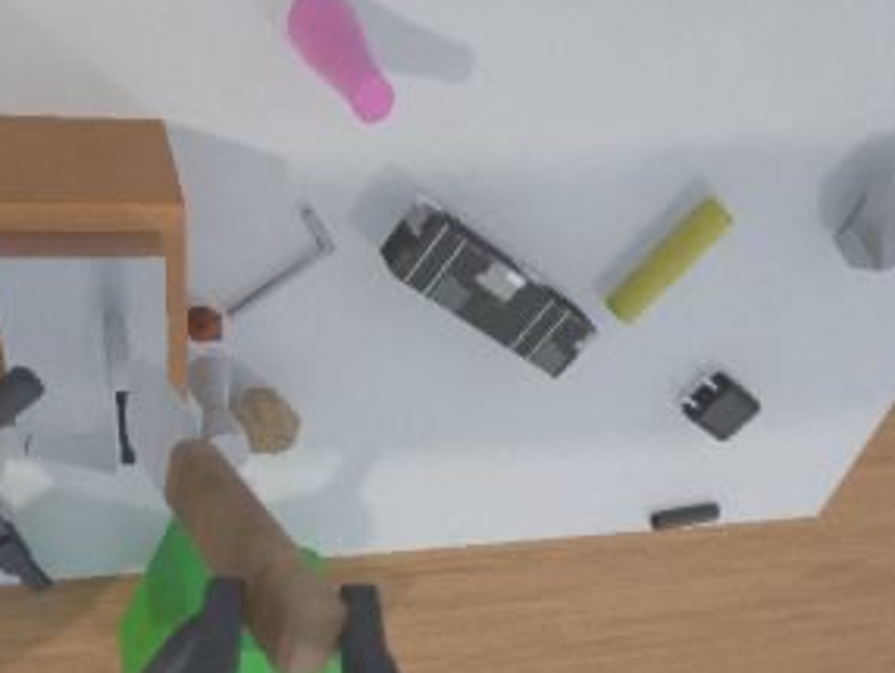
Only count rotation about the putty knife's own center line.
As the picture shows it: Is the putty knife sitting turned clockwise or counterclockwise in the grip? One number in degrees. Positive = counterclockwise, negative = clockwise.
-11
